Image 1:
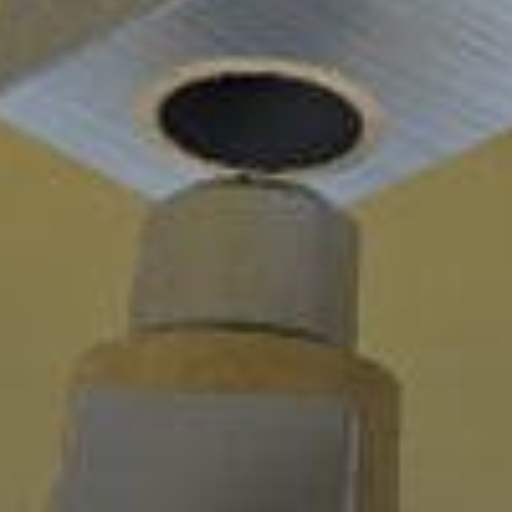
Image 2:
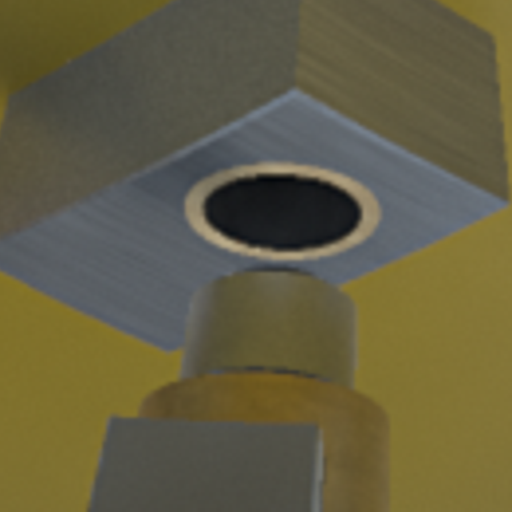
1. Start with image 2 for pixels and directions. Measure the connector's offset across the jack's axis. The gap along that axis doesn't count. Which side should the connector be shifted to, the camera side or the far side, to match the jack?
The camera side, 1.4 mm.
